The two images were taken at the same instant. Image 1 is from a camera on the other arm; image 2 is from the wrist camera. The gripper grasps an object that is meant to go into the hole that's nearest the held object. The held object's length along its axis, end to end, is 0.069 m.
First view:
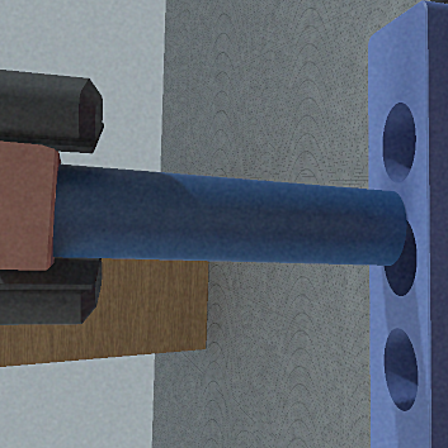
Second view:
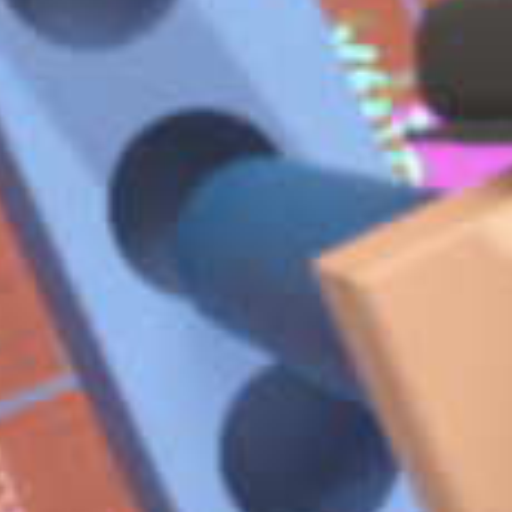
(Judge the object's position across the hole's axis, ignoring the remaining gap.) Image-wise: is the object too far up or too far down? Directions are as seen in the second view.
Too far down
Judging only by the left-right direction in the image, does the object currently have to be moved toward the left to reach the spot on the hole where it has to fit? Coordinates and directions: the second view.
Yes
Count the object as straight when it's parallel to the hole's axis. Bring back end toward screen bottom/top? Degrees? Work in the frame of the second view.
Toward screen top, 3.8°
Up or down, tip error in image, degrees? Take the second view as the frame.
Up 3.8°
